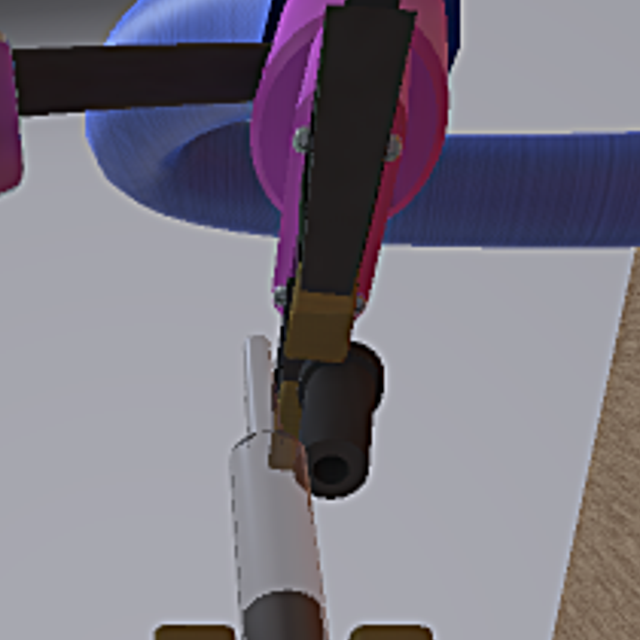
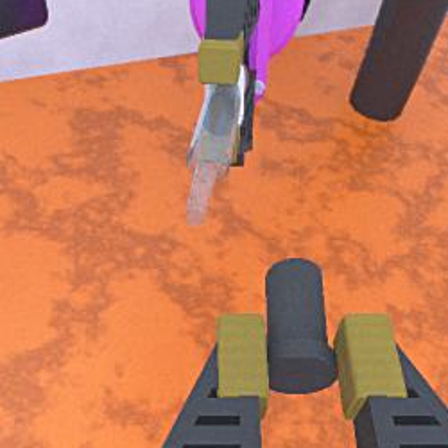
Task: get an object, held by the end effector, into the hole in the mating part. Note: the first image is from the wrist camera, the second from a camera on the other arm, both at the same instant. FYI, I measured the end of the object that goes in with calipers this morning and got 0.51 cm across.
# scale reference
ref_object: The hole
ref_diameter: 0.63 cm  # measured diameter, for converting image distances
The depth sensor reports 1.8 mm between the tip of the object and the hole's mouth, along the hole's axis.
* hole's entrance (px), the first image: (330, 470)
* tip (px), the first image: (256, 346)
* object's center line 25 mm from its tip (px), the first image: (267, 464)
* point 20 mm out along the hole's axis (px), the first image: (321, 551)
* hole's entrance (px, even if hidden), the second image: (293, 277)
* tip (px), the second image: (194, 218)
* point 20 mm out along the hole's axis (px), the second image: (290, 216)
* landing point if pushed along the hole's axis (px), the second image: (194, 224)
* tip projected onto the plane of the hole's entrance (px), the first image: (257, 340)
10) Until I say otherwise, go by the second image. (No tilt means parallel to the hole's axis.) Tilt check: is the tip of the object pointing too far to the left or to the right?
left
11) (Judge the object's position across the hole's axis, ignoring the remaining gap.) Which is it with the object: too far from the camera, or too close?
Too close to the camera, 16 mm.
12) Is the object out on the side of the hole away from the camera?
No
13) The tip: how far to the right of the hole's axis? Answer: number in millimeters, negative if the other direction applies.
-22
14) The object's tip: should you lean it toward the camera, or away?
away
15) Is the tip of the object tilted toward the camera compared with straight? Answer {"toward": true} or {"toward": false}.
{"toward": true}
